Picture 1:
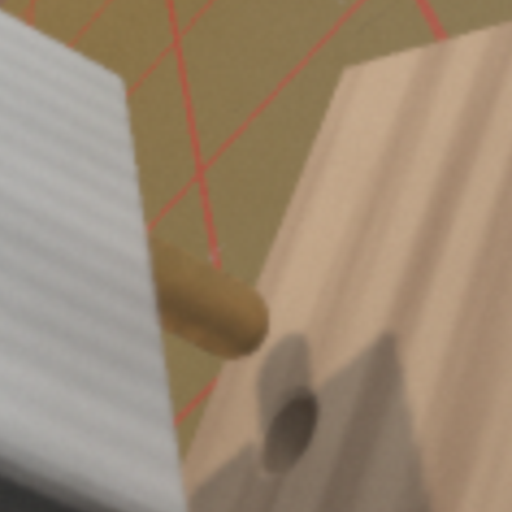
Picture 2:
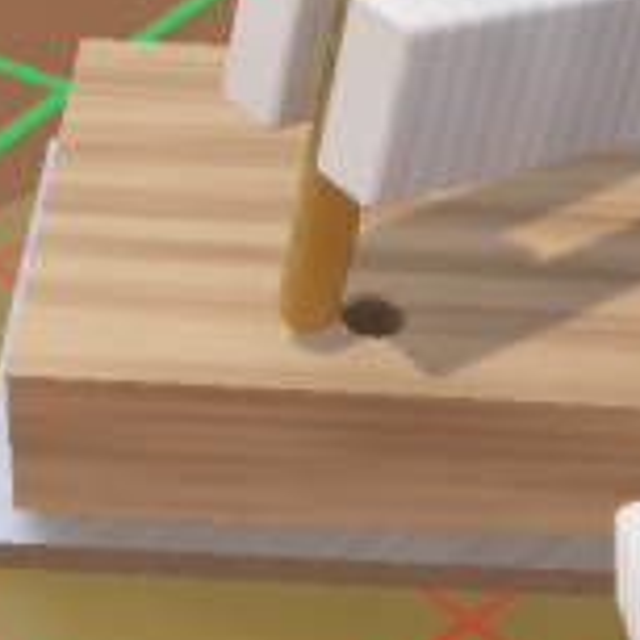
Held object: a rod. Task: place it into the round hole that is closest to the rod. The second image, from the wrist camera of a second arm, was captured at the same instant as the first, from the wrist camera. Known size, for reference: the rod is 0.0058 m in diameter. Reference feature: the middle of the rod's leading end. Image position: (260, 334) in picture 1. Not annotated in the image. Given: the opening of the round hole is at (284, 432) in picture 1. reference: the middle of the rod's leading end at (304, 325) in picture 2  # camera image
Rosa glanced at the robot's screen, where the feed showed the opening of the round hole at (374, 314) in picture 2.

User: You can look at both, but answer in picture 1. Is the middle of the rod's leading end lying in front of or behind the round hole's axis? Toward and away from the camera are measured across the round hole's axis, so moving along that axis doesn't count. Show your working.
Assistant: Picture 1: tip at (260, 334), round hole at (284, 432)
Picture 2: tip at (304, 325), round hole at (374, 314)
Let g be the gap along the axis, d the offset away from picture 1's camera, and s the offset downward in picture 1
s ≈ -4.9 mm
In picture 1 it looks 4.9 mm out along the axis: 0.86 g + 0.5 d + 0.01 s = 4.9
In picture 2 it looks -1.6 mm out along the axis: 0.8 g - 0.59 d - 0.14 s = -1.6
Solving: g = 2.0 mm, d = 6.5 mm
Final answer: Behind
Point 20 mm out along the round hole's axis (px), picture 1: (58, 285)
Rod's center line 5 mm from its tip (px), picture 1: (207, 307)
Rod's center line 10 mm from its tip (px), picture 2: (323, 233)
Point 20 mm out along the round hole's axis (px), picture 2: (390, 134)
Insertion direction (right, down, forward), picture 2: [-0.06, 0.76, 0.65]
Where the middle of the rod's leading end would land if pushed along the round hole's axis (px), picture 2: (303, 342)
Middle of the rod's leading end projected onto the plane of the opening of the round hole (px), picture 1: (279, 347)
